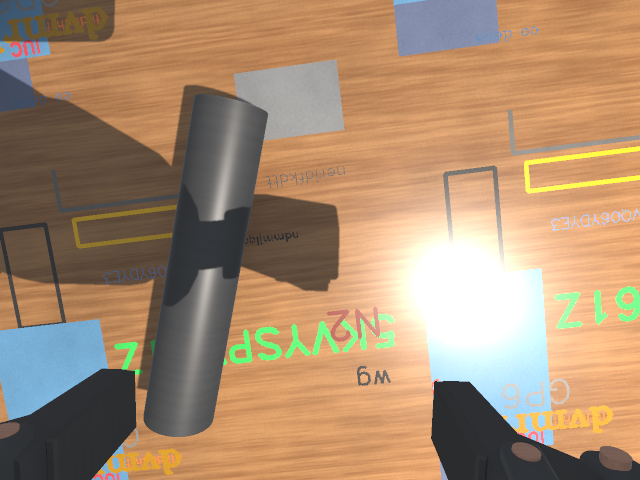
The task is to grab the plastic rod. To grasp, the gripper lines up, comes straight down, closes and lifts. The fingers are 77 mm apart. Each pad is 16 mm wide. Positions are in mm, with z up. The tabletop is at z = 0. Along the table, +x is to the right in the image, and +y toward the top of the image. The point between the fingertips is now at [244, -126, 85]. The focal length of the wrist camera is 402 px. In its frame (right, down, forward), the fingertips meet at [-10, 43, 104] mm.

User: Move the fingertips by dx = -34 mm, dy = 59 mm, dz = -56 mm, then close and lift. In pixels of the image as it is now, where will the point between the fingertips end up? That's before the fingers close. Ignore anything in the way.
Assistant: [212, 182]

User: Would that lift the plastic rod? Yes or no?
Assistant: No

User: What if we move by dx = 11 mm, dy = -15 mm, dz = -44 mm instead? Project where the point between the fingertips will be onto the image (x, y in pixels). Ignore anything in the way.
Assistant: [326, 381]

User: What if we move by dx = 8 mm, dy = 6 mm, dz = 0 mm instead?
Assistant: [313, 381]

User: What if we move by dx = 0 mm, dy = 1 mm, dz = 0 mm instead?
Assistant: [282, 401]

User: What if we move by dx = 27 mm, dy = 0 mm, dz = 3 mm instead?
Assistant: [390, 412]

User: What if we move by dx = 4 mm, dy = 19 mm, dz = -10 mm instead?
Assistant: [300, 320]

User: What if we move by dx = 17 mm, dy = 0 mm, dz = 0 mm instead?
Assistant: [347, 404]

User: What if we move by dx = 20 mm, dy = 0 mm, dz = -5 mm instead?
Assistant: [358, 396]
